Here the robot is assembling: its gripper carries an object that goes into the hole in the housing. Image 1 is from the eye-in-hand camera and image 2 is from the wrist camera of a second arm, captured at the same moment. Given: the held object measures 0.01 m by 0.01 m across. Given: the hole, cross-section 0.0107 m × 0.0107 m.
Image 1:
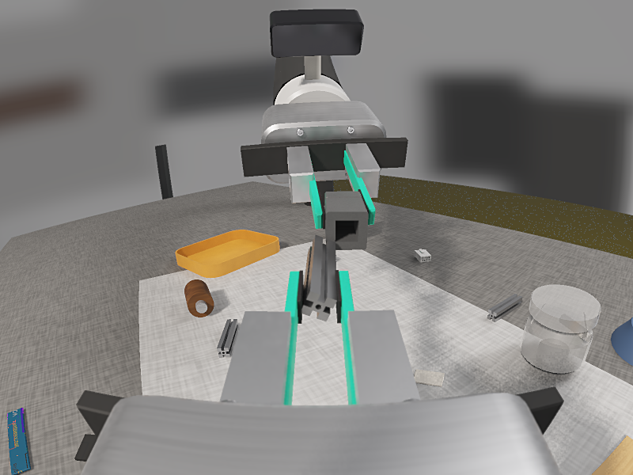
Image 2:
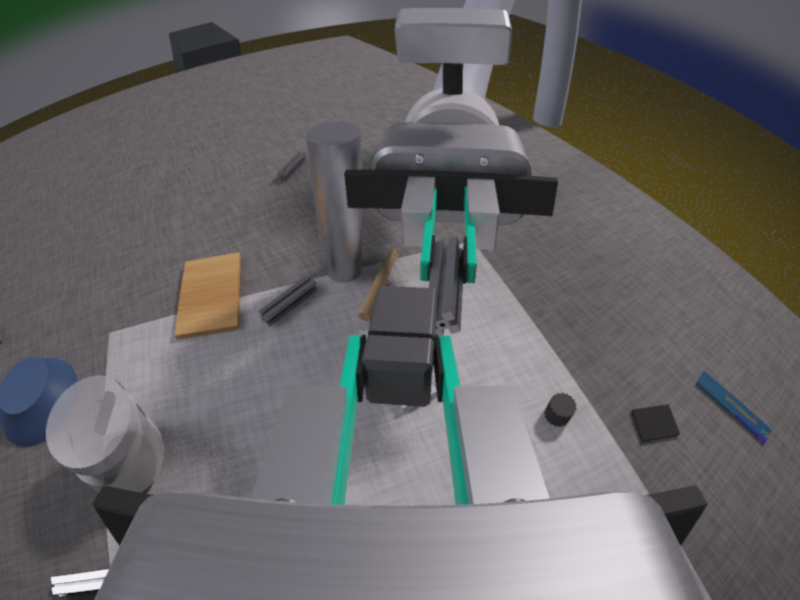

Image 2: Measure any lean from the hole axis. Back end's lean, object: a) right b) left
a

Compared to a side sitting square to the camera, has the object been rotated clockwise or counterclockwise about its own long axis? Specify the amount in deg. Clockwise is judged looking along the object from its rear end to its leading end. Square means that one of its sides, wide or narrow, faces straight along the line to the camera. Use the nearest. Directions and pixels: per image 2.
24° clockwise

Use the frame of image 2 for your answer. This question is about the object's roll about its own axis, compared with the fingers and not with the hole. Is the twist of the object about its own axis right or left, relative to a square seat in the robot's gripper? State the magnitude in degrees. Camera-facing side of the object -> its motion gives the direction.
22° left

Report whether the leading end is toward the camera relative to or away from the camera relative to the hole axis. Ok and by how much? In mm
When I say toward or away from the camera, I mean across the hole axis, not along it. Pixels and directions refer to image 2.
6.8 mm away

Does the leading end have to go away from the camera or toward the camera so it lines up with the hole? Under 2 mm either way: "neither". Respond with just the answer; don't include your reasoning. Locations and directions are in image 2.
Toward

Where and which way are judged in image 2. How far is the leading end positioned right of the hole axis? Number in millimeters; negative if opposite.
12.3

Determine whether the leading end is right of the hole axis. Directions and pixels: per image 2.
Yes

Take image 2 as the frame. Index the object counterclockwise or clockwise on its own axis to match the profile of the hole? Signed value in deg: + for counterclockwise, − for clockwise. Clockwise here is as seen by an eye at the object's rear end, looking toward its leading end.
22
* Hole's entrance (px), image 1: (346, 231)
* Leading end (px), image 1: (321, 247)
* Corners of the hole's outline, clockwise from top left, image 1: (335, 220), (358, 220), (357, 241), (335, 241)
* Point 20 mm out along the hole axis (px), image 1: (350, 250)
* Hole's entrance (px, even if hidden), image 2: (407, 309)
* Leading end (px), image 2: (442, 324)
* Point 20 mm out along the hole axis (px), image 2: (413, 273)
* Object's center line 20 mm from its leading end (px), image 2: (446, 289)
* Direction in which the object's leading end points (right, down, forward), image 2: [-0.14, 0.64, -0.75]
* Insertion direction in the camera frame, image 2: [-0.11, 0.64, -0.76]
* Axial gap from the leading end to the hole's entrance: 1.2 mm
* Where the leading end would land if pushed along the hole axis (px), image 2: (442, 327)
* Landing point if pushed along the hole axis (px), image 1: (321, 246)

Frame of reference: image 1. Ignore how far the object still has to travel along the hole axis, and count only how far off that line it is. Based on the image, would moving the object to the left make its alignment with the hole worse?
Yes

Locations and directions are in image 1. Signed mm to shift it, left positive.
-12.6 mm
